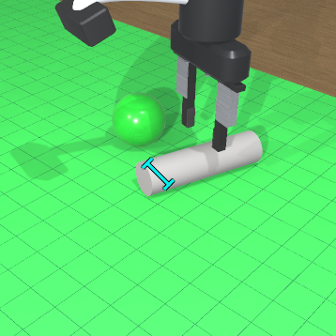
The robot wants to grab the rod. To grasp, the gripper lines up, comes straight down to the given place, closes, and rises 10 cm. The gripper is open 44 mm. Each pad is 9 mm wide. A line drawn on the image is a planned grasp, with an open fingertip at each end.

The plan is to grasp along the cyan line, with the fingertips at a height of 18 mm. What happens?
It's held firmly, and lifts cleanly.
